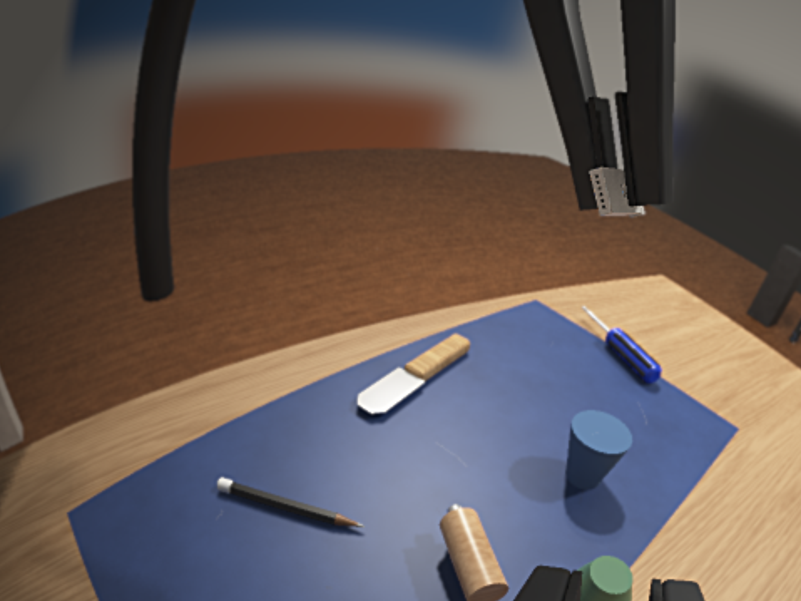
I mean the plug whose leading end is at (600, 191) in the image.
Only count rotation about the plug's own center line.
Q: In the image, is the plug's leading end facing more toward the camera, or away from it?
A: Toward
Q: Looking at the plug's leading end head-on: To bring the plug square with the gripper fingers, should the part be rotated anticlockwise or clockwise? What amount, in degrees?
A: Clockwise, 10°
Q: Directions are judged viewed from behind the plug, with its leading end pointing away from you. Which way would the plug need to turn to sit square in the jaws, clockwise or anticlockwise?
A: Anticlockwise
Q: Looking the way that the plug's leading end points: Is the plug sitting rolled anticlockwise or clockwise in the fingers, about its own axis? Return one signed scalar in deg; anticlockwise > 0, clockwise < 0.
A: -10
